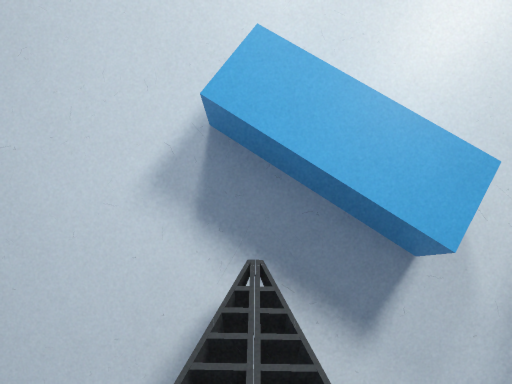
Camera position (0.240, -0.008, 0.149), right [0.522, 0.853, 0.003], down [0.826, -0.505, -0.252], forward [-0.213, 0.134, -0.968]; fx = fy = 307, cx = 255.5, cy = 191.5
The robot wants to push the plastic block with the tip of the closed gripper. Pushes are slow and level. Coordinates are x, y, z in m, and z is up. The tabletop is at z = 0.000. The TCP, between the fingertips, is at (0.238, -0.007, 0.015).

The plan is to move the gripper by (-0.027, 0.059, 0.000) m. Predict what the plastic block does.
It slides along with almost no turn.

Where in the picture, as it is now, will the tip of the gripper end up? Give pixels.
(333, 147)

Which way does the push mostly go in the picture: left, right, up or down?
up

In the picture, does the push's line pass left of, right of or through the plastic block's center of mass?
Through it

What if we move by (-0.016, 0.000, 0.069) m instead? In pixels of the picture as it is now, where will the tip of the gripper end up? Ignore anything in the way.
(217, 196)
